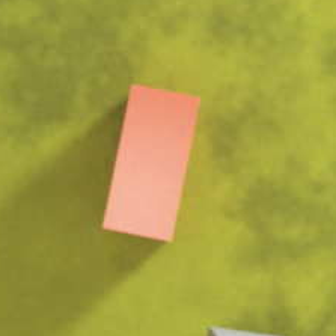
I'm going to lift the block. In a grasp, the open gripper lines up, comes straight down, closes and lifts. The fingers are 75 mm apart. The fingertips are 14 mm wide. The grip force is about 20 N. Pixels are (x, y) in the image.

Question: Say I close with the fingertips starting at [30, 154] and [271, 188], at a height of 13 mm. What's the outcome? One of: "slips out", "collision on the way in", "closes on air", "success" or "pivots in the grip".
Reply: success
